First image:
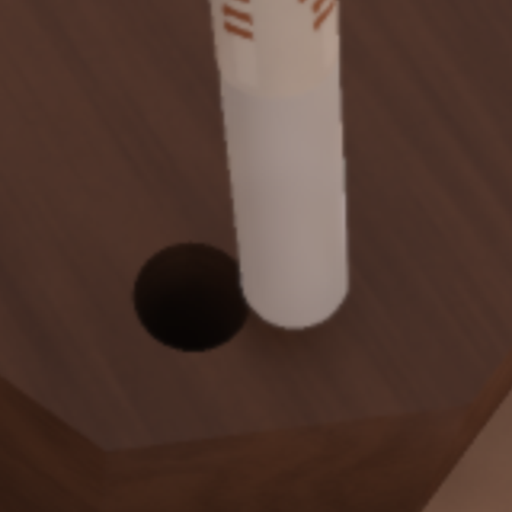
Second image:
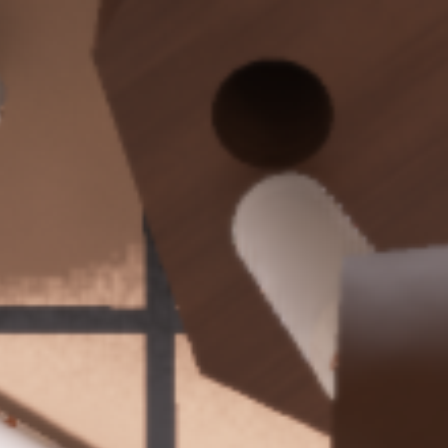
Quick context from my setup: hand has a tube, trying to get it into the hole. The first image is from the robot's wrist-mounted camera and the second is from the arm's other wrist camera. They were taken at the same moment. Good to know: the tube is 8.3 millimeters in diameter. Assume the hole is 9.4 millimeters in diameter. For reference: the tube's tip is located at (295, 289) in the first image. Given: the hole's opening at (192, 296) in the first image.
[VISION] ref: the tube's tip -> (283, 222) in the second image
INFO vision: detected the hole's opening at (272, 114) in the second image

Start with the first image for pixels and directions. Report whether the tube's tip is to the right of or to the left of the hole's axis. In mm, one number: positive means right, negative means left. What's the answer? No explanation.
+7.8
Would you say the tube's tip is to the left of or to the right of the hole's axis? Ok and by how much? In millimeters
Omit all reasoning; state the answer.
Right, 7.8 mm
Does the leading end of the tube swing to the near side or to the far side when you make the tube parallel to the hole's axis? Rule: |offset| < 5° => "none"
Far side
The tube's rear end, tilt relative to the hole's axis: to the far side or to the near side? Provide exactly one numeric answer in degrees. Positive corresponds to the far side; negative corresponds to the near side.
+12
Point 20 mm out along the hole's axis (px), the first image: (209, 189)
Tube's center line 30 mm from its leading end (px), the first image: (275, 24)
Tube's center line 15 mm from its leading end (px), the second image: (328, 285)
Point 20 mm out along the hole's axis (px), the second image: (270, 239)
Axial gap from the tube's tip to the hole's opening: 2.4 mm
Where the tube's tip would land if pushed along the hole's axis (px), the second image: (283, 207)
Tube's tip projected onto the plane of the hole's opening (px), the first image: (292, 301)
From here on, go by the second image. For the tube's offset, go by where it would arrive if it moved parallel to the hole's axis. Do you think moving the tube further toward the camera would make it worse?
No
